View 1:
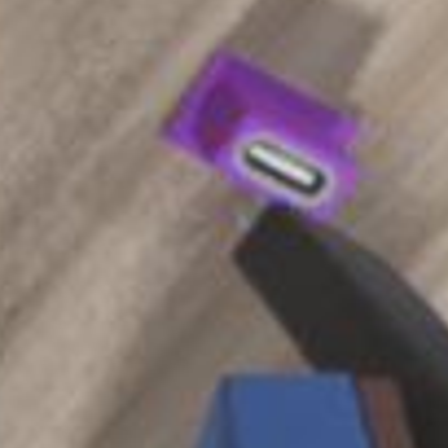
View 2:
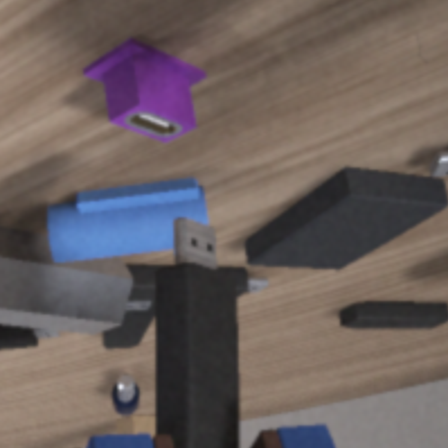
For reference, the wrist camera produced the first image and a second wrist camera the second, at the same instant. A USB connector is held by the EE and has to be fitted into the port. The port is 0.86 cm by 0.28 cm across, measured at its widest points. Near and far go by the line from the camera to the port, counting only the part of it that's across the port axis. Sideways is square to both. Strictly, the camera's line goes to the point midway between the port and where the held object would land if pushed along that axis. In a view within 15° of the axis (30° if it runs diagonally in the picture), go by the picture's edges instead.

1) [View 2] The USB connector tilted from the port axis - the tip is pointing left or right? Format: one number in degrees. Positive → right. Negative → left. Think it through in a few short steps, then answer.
Tip at (194, 224)
20 mm back along its center line: (198, 367)
If it were straight, that would be at (209, 365)
The difference has a component of 11.7 px left
At about 7.32 px/mm, that's 11.7 / 7.32 = 1.6 mm
Its tail end leans asin(1.6 / 20) = 5° that way, so its tip points right
=> 5
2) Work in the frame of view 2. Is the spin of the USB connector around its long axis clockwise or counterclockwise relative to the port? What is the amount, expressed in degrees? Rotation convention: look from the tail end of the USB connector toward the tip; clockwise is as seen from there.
3° clockwise
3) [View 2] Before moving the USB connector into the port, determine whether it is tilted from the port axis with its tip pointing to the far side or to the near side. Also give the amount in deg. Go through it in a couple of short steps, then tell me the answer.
If it were straight, the USB connector would be seen about 70° from end-on
It's seen about 72° from end-on
Its tail end leans 72 - 70 = 2° to the far side, so its tip points to the near side
=> 2° to the near side
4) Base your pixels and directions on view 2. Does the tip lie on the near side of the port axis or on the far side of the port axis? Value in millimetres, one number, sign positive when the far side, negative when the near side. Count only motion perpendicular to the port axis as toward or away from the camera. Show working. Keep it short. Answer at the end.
View 2: tip at (194, 224), port at (153, 124)
View 1: tip at (277, 223), port at (284, 169)
Let g be the gap along the axis, d the offset away from view 2's camera, and s the offset to the right in view 2
s ≈ 3.8 mm
In view 2 it looks 14.4 mm out along the axis: 0.89 g + 0.45 d - 0.01 s = 14.4
In view 1 it looks 3.5 mm out along the axis: 0.5 g - 0.84 d - 0.19 s = 3.5
Solving: g = 14.4 mm, d = 3.6 mm
=> 3.6
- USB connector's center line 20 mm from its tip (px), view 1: (374, 337)
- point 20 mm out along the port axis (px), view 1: (355, 278)
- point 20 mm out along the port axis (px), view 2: (171, 258)
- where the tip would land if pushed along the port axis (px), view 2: (180, 131)
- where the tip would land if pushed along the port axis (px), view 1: (233, 149)
